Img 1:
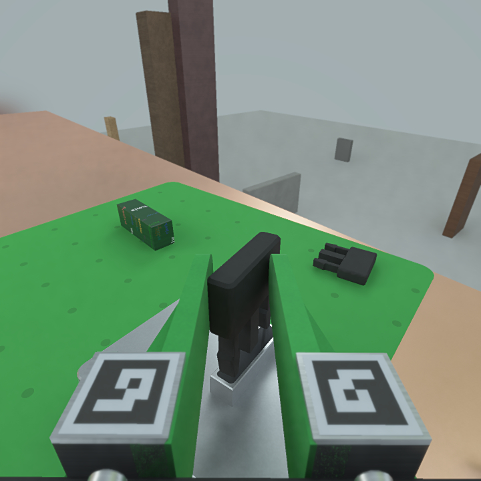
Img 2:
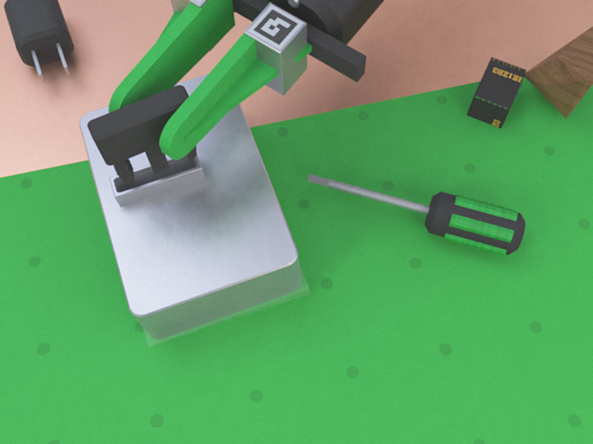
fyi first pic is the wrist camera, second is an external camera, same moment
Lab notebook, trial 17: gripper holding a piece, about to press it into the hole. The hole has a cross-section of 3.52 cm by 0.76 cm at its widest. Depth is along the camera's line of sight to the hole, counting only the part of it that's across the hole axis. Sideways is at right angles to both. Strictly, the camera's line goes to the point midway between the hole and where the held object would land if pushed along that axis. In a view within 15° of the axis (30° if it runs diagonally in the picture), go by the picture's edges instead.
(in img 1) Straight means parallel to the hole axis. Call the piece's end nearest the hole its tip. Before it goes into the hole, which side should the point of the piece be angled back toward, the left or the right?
It should be angled back toward the left.
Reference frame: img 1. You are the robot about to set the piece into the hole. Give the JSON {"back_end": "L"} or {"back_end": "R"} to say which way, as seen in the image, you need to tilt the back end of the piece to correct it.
{"back_end": "R"}
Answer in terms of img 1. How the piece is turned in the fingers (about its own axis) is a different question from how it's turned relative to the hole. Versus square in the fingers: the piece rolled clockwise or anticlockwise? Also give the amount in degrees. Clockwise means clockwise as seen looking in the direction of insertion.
Clockwise, 28°
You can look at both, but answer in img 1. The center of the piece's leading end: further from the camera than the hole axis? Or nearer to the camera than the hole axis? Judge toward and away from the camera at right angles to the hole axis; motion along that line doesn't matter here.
Nearer
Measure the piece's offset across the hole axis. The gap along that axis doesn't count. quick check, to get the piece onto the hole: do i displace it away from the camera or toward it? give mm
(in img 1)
away from the camera, 2.5 mm
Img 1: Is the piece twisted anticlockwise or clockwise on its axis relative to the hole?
Anticlockwise
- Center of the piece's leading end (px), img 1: (246,345)
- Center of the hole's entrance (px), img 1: (250,350)
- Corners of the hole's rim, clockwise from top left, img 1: (264,322), (279,330), (231,385), (215,374)
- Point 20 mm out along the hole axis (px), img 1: (253,310)
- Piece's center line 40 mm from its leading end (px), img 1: (248,256)
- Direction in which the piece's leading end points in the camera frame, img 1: [0.00, 0.89, 0.45]
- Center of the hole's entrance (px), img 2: (155,172)
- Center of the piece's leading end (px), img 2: (159,164)
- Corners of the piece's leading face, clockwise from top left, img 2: (121,173), (190,144), (196,156), (127,185)
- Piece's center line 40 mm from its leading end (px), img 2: (139,112)
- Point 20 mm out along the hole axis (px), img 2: (143,148)
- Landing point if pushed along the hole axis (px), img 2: (162,170)
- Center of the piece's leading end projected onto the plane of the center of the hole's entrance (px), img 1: (246,354)
